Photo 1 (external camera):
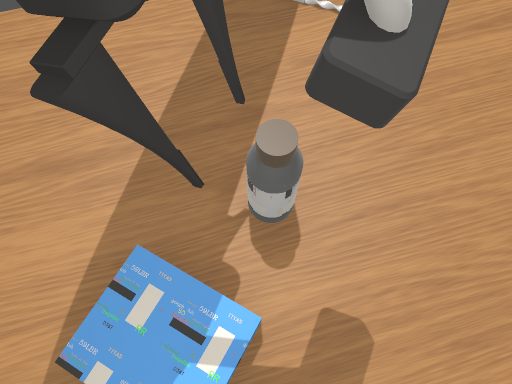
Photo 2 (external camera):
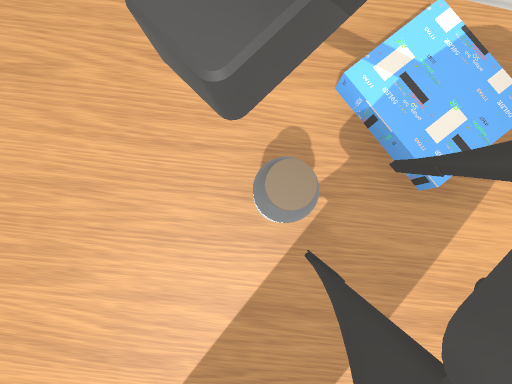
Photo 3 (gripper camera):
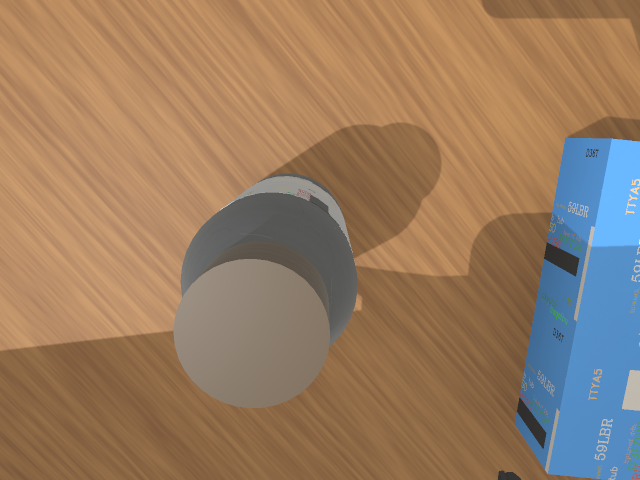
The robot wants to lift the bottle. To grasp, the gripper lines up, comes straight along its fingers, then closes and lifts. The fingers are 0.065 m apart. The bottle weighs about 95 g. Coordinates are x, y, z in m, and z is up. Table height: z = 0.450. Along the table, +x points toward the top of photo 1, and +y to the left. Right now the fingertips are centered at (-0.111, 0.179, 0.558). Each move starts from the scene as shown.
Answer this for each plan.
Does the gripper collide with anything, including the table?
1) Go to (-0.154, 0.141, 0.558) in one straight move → Yes.
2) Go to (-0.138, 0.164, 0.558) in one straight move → Yes.
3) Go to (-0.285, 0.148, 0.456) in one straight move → Yes.
